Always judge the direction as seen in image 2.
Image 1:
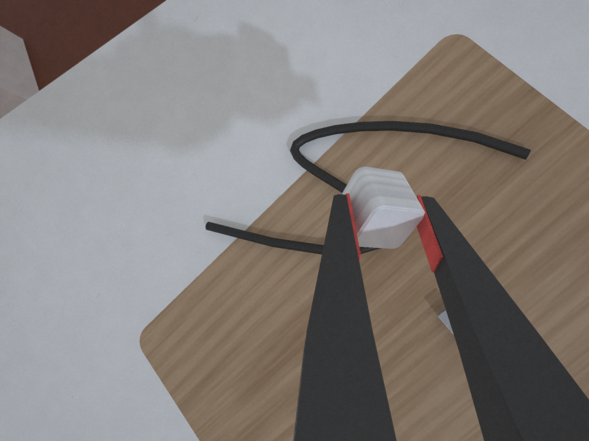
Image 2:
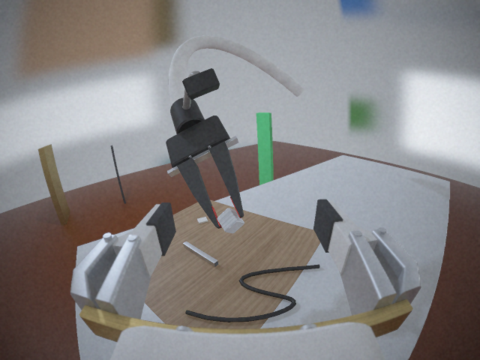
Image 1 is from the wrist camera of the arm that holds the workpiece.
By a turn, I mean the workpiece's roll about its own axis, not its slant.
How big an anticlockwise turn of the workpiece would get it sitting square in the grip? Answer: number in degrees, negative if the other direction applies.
-16.4
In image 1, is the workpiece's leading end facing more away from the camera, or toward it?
away
